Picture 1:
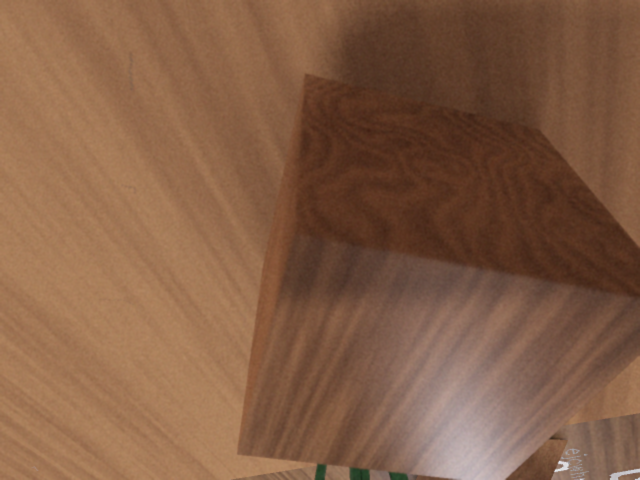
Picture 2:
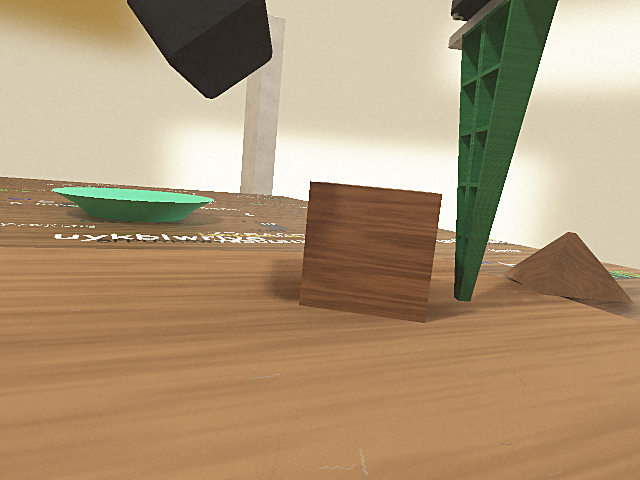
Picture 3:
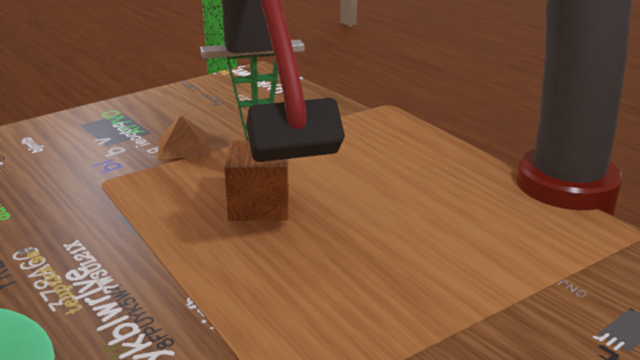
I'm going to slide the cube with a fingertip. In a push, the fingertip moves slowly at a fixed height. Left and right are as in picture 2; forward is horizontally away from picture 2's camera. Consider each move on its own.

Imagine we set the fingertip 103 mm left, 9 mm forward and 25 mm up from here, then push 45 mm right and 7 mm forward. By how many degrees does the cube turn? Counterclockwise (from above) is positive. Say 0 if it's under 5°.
-9

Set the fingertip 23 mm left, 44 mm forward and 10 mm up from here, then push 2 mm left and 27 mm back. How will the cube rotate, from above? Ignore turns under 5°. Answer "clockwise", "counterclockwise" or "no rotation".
clockwise

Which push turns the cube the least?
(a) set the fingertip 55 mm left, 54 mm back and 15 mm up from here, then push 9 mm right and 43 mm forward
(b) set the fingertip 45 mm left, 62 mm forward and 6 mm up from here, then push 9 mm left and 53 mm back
(a)

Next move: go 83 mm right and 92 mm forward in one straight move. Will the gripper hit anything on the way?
Yes

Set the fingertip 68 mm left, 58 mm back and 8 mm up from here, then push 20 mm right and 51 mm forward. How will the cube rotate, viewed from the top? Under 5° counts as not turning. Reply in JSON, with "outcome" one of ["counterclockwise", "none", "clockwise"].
{"outcome": "none"}

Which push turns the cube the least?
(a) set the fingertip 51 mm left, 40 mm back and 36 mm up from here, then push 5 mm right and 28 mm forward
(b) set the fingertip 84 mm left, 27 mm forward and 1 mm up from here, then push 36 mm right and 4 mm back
(a)

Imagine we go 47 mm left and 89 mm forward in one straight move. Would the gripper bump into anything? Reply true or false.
true

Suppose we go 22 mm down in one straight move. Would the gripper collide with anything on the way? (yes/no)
yes
